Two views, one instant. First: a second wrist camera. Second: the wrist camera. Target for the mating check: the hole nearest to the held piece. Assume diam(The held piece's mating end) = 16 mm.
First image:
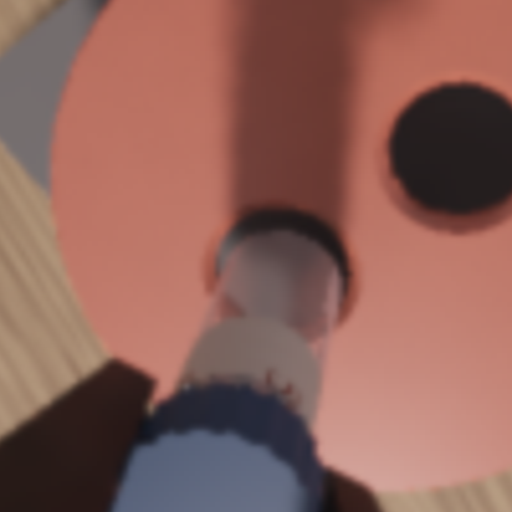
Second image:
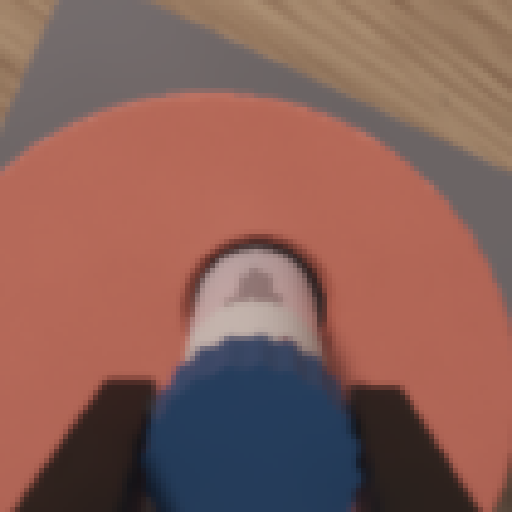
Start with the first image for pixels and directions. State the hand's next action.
It's lined up and straight, so slide it straight in.
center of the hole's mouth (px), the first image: (281, 275)
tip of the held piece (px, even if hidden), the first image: (282, 282)
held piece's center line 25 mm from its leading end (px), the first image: (254, 374)
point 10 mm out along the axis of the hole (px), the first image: (271, 308)
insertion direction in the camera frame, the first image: [0.09, -0.43, 0.90]
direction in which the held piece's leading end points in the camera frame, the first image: [0.09, -0.43, 0.90]
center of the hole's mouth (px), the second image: (259, 310)
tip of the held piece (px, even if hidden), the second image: (255, 304)
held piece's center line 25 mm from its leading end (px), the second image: (254, 366)
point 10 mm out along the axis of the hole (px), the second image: (259, 333)
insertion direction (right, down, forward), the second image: [0.01, -0.13, 0.99]
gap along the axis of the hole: 0.2 mm
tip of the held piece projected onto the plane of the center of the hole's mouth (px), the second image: (255, 304)
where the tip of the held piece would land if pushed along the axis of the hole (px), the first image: (282, 282)
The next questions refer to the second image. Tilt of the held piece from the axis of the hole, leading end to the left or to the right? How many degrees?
0°
